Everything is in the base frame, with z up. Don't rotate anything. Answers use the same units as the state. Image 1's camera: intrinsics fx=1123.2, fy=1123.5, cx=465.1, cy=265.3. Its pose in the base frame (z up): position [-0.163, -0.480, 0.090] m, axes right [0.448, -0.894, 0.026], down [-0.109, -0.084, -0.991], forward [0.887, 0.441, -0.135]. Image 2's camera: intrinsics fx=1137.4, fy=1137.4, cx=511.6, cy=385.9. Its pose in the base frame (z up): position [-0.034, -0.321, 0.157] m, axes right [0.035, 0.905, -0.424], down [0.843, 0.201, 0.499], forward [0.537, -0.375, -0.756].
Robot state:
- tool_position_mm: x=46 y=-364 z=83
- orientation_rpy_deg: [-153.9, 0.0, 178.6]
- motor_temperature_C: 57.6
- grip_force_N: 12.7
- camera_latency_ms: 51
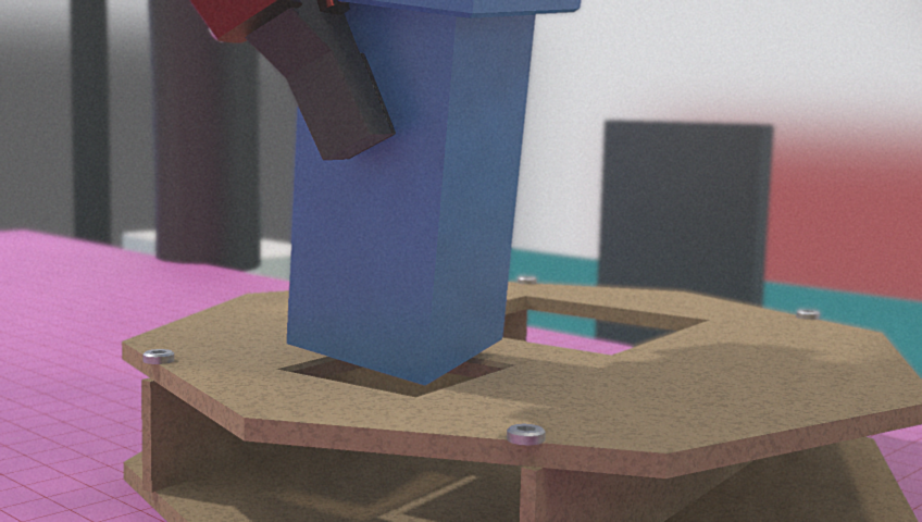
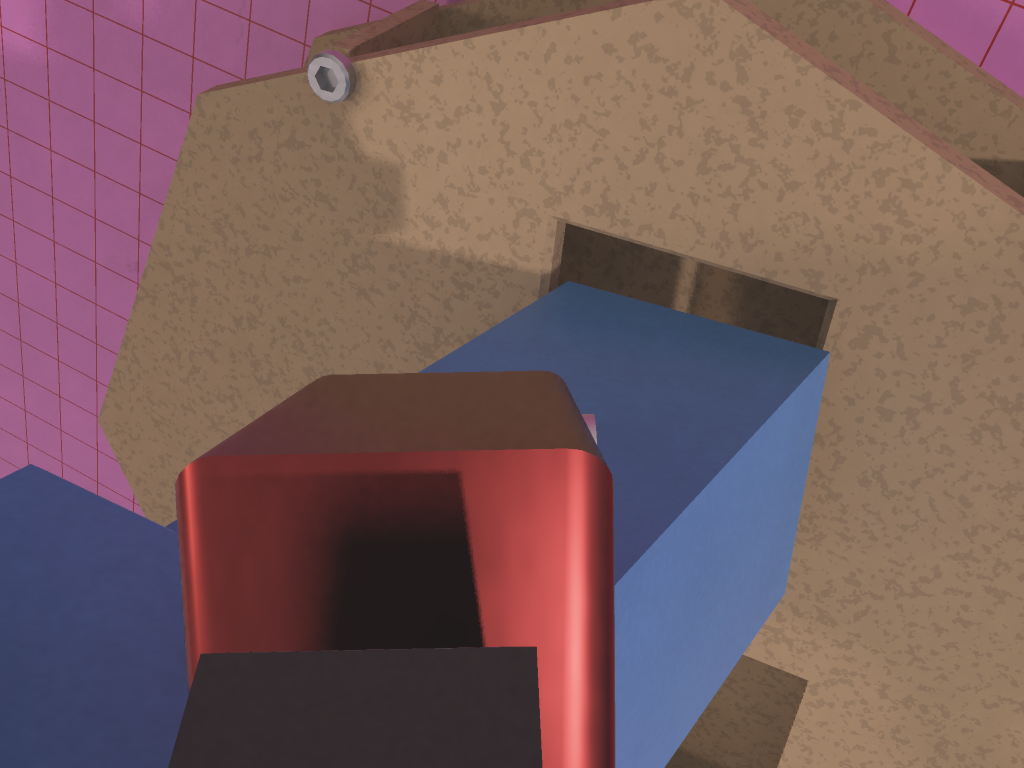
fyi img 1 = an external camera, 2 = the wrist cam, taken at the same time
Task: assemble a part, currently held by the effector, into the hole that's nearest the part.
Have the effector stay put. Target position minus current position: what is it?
x=0 y=0 z=0
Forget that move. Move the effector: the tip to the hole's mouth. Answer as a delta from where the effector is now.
x=-6 y=-4 z=-4
